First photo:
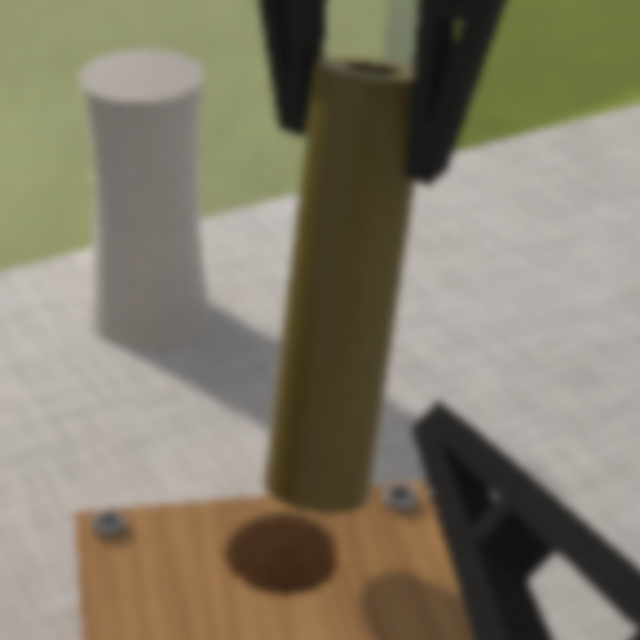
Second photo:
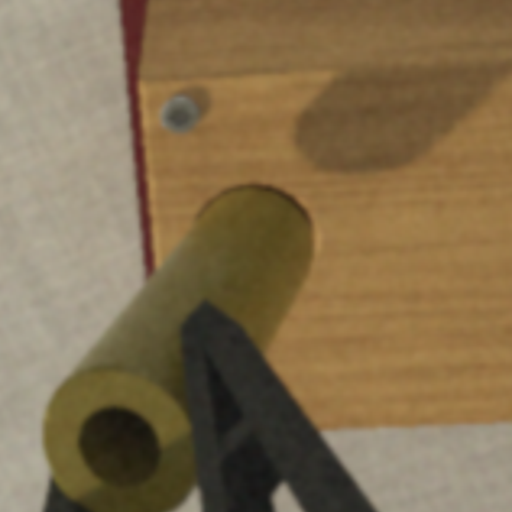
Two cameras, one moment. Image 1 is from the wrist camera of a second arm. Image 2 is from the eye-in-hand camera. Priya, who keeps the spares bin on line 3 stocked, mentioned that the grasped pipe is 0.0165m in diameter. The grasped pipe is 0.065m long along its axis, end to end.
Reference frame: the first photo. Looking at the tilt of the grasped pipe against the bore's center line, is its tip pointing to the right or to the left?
Left
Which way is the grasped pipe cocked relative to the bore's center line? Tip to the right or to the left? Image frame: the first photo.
Left
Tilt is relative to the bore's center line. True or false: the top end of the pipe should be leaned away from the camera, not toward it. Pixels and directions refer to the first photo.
False
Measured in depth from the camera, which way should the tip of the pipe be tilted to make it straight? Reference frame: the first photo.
Away from the camera
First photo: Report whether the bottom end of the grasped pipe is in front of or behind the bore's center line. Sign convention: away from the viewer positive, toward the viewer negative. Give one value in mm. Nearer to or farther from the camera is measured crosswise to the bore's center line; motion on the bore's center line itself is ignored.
1
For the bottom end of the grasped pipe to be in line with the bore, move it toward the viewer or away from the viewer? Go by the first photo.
Toward
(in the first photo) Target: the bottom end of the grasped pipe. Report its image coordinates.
(316, 488)
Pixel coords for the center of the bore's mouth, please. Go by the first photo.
(283, 552)
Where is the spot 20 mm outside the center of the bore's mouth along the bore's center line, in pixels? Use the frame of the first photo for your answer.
(285, 451)
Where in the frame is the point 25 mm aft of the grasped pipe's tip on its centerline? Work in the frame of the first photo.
(337, 335)
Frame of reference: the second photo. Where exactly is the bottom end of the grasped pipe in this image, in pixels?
(254, 246)
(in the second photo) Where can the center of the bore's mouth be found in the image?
(255, 241)
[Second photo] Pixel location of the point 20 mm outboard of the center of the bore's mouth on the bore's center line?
(259, 305)
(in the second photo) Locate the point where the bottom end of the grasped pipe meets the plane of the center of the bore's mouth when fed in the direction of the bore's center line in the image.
(252, 210)
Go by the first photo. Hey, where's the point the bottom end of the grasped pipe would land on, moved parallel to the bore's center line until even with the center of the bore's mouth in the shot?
(314, 549)
